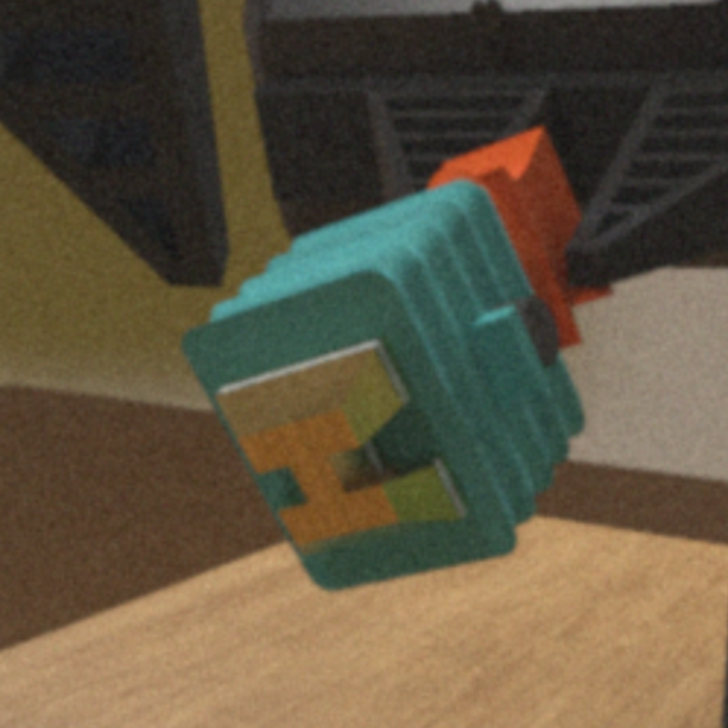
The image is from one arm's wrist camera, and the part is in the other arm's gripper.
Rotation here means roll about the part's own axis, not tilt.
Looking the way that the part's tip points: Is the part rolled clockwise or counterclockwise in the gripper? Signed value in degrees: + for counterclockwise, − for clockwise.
-18.6
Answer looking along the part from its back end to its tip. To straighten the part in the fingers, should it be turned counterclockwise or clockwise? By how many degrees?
counterclockwise, 18.6°
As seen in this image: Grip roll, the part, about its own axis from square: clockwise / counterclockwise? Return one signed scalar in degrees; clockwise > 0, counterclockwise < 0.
-18.6
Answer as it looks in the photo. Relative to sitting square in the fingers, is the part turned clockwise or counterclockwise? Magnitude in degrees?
counterclockwise, 18.6°
